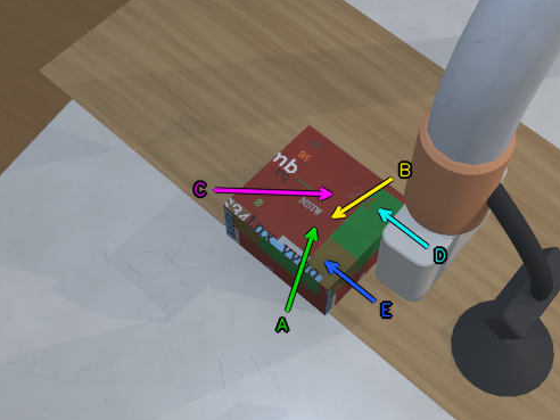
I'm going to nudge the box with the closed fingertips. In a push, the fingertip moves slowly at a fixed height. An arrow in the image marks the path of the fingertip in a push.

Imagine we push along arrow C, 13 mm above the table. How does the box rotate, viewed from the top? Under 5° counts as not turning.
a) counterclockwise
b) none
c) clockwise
c
